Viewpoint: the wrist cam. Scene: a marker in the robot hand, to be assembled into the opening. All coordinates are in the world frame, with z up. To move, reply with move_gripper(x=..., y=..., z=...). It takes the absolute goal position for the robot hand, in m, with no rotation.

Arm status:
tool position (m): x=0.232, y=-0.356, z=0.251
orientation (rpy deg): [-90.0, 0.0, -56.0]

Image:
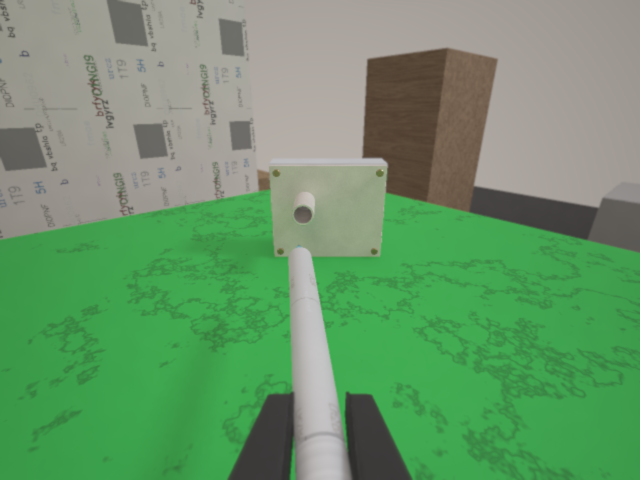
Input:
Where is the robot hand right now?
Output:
x=0.232, y=-0.356, z=0.251
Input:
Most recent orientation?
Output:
[-90.0, 0.0, -56.0]
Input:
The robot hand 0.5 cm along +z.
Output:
move_gripper(x=0.232, y=-0.356, z=0.256)
